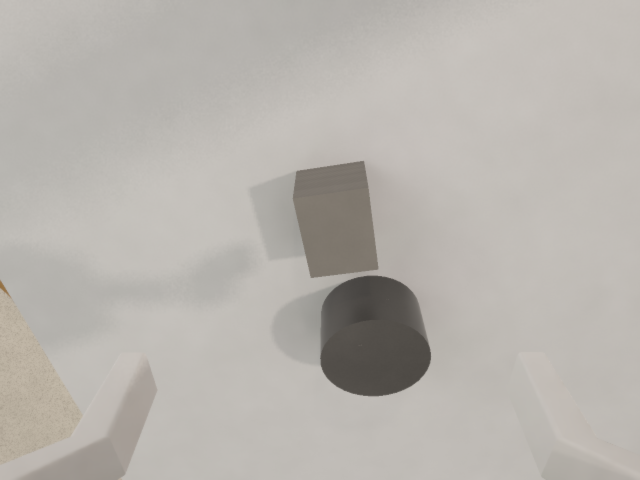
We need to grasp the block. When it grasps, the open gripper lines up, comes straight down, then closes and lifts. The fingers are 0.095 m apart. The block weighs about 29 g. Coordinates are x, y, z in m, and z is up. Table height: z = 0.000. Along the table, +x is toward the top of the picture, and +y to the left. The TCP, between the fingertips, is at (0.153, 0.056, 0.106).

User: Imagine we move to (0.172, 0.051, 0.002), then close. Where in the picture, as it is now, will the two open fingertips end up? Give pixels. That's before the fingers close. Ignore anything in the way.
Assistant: (230, 153) and (451, 150)

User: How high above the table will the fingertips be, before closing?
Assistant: 0.002 m

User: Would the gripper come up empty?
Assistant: Yes
